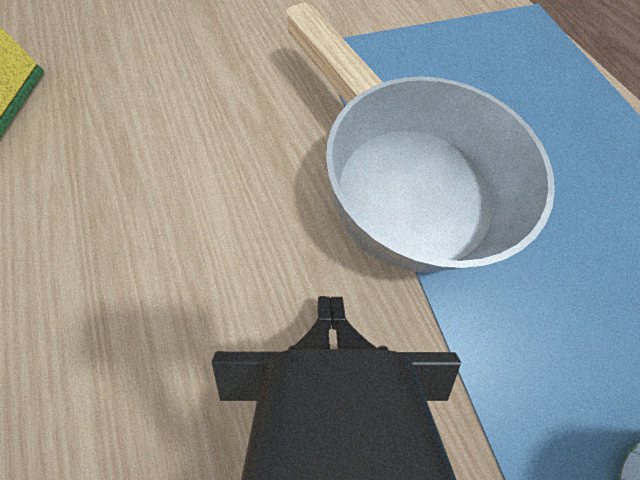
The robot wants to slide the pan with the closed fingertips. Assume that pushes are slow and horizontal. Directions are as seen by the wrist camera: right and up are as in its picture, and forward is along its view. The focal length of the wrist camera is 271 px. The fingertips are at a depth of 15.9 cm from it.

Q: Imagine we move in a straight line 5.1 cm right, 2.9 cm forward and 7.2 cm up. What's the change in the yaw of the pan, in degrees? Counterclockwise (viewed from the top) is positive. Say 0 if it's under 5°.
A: 0
